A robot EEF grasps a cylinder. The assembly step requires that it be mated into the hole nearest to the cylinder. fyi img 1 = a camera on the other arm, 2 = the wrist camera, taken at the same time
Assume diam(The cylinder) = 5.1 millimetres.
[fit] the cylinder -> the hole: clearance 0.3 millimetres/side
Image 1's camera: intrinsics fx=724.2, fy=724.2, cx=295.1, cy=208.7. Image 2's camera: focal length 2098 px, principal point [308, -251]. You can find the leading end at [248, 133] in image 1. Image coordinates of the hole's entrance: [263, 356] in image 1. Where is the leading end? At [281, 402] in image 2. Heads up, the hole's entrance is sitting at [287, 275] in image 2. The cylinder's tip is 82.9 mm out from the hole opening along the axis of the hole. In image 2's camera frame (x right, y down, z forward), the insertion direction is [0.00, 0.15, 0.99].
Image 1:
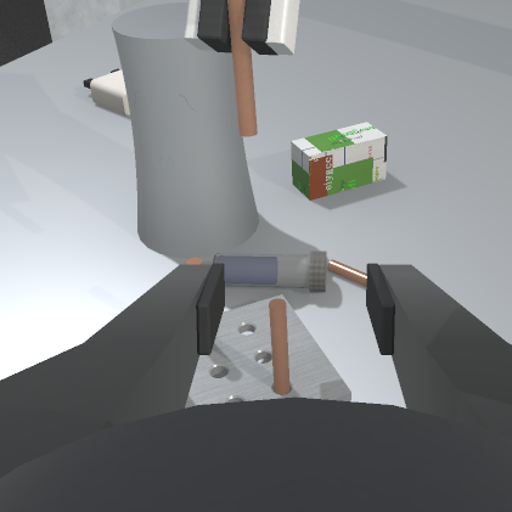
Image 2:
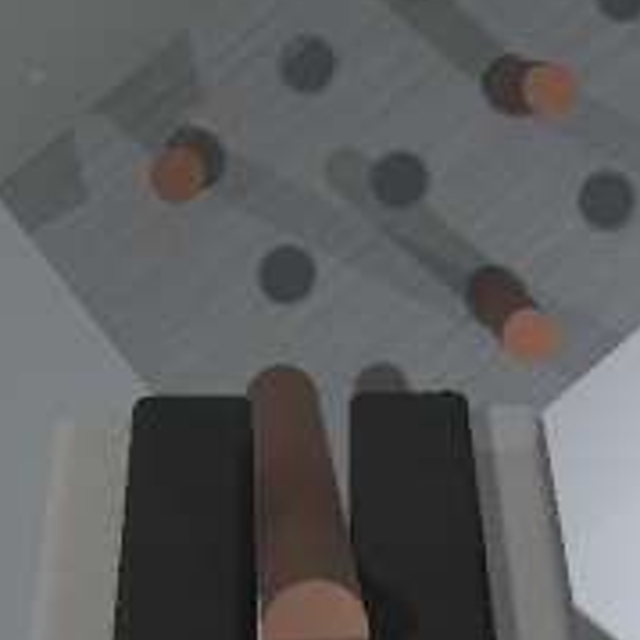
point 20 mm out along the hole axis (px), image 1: [260, 310]
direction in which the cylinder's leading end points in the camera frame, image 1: [0.05, 0.90, 0.44]
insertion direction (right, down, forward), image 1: [0.03, 0.85, 0.52]
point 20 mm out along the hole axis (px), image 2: [286, 295]
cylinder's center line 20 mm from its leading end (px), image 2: [293, 484]
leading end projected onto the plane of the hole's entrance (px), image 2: [288, 280]
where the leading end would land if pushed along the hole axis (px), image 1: [264, 355]
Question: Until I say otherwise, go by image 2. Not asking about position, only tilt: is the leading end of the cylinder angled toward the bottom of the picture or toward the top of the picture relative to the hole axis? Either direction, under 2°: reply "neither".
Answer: up
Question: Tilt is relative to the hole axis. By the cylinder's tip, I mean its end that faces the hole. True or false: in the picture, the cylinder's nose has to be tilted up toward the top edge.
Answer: False
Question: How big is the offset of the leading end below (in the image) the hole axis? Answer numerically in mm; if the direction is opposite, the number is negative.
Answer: 1
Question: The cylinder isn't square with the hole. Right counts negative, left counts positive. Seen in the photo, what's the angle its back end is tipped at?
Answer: -2°
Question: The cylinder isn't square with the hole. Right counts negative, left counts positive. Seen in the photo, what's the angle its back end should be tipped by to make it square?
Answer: 2°
